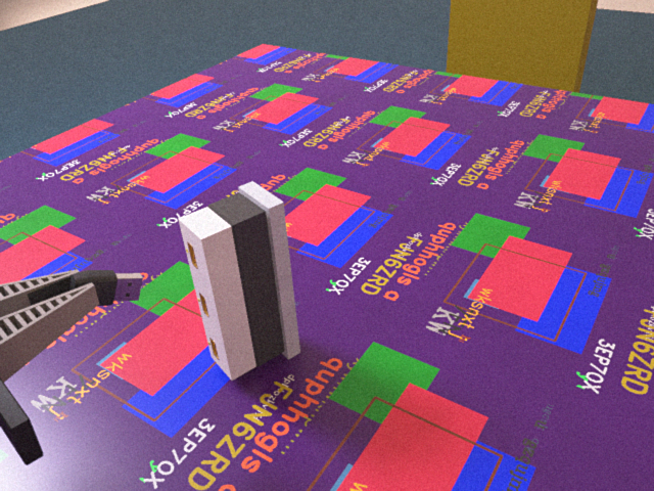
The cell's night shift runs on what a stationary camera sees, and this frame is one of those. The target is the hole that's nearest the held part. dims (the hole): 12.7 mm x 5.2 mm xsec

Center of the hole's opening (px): (192, 255)
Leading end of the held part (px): (139, 286)
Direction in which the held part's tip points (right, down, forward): [0.79, 0.02, 0.61]
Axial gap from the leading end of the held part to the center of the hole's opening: 28 mm
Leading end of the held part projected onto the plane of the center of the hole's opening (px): (194, 262)
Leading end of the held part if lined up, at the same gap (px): (137, 280)
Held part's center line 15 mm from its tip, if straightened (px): (108, 301)
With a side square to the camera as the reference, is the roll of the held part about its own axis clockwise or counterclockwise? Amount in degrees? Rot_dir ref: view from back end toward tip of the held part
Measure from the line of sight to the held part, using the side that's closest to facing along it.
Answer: 30.2° clockwise
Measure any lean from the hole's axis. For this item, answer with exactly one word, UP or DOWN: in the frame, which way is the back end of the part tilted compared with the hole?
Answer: UP
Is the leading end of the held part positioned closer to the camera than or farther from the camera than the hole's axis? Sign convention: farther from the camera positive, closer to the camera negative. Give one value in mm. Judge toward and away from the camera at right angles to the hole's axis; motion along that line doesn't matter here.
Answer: 2
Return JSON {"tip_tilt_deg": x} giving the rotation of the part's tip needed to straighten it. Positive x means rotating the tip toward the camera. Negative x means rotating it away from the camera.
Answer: {"tip_tilt_deg": 10.2}
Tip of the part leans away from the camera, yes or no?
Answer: Yes
